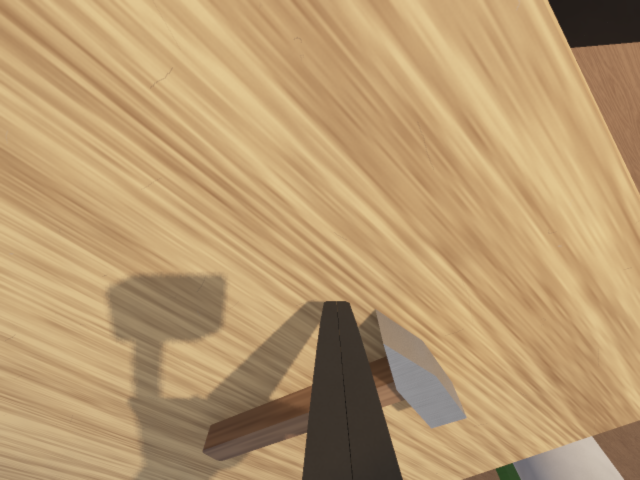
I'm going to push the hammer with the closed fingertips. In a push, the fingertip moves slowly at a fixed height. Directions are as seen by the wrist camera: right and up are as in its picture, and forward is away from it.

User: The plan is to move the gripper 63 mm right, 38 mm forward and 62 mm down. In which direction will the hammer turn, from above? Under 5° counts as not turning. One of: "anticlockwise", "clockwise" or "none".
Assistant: clockwise
